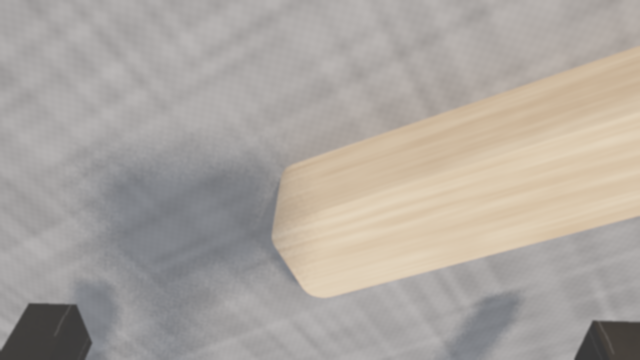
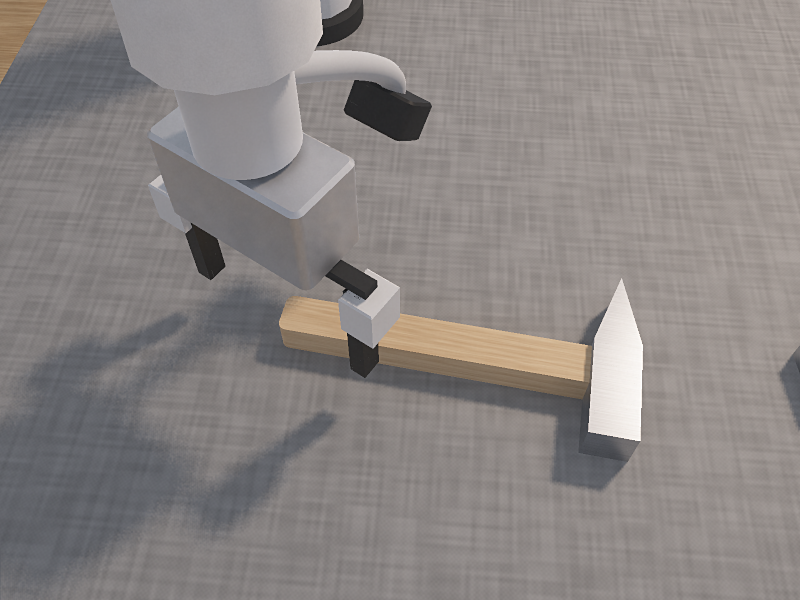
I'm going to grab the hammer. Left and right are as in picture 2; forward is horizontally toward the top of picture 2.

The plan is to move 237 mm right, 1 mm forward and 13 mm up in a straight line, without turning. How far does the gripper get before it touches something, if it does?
All the way
